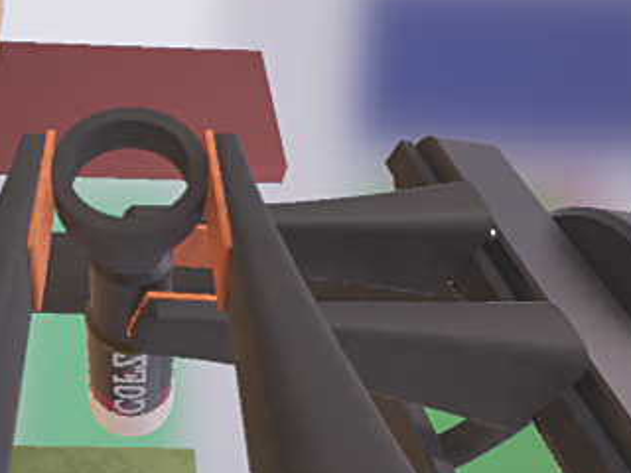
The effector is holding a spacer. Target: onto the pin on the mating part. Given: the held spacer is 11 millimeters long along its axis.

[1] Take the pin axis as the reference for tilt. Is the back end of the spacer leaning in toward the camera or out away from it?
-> toward

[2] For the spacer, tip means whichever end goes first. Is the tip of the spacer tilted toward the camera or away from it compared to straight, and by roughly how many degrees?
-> Away from the camera, 10°

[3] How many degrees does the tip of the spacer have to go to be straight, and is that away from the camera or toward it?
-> 10°, toward the camera

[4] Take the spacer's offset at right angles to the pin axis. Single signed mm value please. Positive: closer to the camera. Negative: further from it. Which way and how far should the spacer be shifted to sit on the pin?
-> -5.3

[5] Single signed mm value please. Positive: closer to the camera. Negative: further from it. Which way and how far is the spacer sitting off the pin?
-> 5.3

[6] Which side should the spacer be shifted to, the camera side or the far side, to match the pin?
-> The far side, 5.3 mm.
